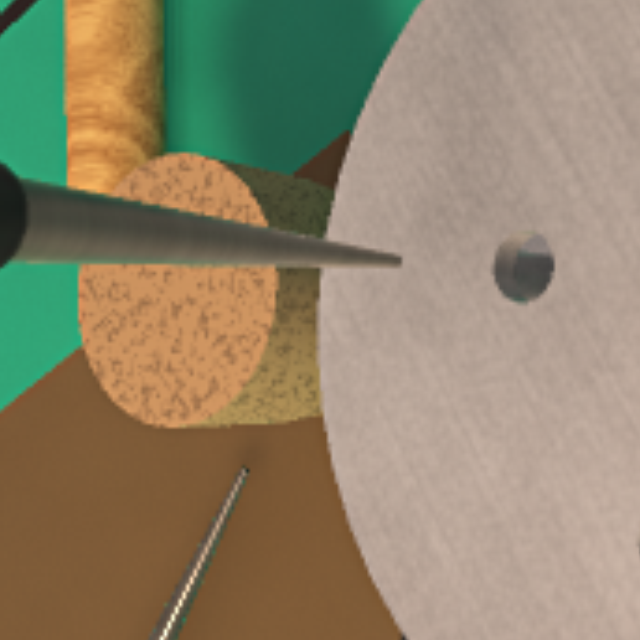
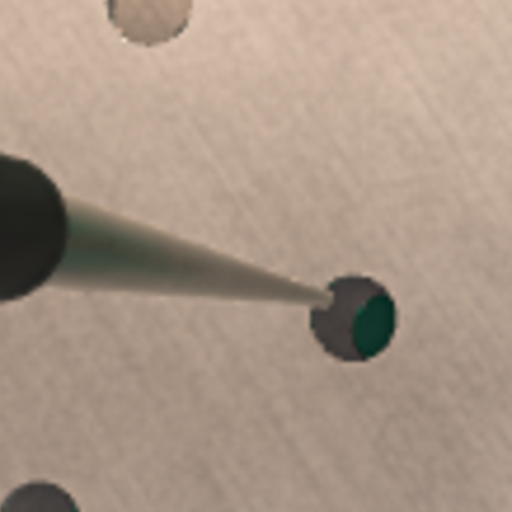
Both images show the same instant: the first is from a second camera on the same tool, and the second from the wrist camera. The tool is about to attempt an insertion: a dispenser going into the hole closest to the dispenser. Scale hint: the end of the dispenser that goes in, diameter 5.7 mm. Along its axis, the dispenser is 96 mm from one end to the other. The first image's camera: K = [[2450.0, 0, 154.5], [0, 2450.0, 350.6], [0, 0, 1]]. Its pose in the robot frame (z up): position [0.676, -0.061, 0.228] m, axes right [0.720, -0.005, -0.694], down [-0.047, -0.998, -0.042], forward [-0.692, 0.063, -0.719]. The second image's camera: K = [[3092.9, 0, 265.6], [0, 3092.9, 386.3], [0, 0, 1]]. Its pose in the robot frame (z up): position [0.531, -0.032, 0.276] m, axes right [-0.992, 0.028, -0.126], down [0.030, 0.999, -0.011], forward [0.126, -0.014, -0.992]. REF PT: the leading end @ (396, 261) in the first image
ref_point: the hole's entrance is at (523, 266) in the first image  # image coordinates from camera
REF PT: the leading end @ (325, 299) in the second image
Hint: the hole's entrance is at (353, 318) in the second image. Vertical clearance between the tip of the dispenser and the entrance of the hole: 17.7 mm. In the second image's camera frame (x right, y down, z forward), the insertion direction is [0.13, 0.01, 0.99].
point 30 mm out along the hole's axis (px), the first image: (295, 240)
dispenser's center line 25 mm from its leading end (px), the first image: (235, 243)
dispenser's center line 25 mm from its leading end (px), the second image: (201, 272)
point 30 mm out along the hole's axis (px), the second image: (306, 303)
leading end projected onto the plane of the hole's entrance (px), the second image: (352, 308)
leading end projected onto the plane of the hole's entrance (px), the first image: (524, 275)
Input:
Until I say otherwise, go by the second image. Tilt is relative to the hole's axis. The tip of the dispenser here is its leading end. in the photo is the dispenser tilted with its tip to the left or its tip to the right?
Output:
right
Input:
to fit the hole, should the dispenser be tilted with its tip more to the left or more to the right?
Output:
left
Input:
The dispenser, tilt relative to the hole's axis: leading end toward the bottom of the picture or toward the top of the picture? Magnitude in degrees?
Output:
1° down
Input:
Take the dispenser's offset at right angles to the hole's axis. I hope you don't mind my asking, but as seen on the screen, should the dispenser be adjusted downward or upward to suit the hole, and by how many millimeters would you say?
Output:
Downward, 0.7 mm
